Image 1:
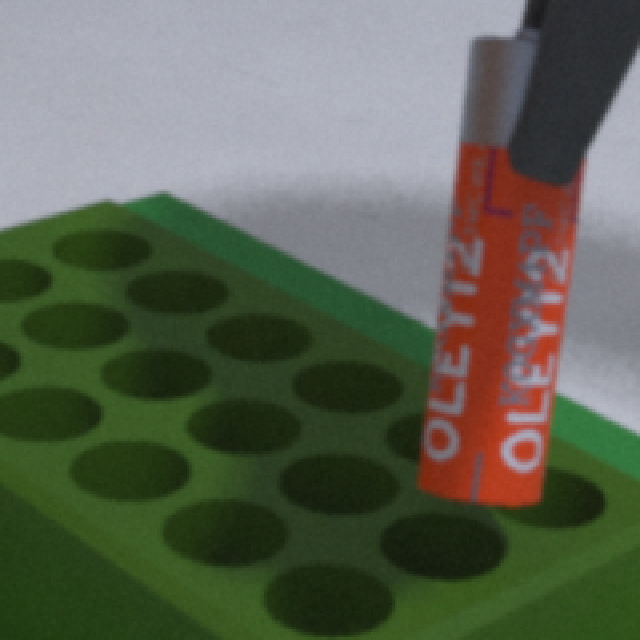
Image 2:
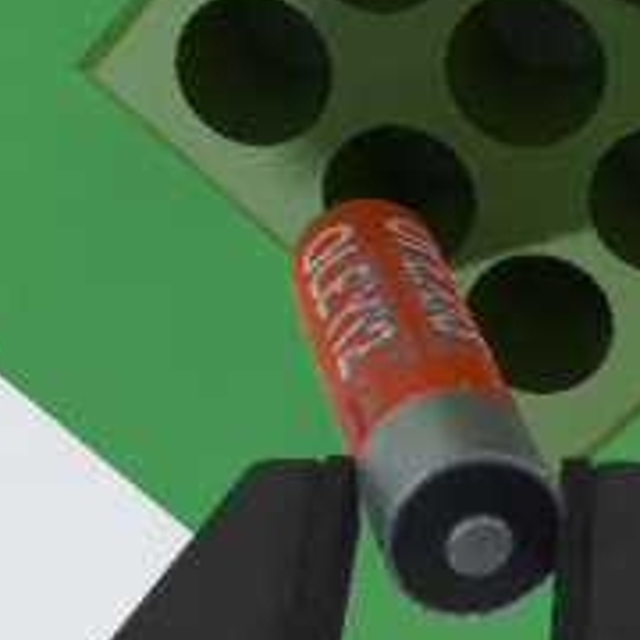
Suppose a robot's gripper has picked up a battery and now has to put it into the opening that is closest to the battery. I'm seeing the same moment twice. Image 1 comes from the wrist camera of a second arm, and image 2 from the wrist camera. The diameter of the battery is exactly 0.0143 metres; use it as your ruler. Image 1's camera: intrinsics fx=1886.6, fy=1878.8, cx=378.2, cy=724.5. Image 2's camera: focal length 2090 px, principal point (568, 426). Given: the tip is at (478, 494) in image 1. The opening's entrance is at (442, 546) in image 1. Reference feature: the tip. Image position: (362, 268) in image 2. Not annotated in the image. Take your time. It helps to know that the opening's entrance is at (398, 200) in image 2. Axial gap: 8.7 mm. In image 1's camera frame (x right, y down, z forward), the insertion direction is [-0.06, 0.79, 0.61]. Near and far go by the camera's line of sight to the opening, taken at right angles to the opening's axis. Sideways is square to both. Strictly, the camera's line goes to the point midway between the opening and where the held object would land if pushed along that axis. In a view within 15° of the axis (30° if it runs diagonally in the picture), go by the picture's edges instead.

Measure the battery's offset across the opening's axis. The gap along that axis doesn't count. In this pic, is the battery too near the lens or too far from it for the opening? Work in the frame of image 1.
Too near

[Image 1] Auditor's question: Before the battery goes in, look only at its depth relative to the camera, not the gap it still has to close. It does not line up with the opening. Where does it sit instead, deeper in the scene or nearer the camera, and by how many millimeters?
Nearer the camera, 1.9 mm

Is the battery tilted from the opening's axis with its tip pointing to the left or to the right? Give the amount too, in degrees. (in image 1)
left, 1°

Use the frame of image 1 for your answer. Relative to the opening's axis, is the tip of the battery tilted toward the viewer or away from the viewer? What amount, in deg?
toward, 21°

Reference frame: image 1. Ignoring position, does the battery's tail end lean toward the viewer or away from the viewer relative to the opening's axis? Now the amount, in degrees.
away, 21°

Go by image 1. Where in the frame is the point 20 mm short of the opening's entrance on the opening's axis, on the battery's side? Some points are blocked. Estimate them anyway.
(456, 397)

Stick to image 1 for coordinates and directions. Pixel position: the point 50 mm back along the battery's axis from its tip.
(536, 44)

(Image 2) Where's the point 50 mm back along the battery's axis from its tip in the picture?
(477, 540)

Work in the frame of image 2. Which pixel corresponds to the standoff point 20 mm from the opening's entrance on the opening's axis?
(356, 280)

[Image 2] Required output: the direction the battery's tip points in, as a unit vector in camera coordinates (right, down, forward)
[-0.25, -0.47, 0.85]

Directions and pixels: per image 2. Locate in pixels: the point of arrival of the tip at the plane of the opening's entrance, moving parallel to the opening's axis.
(380, 234)

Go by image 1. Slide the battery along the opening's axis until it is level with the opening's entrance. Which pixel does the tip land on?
(472, 557)
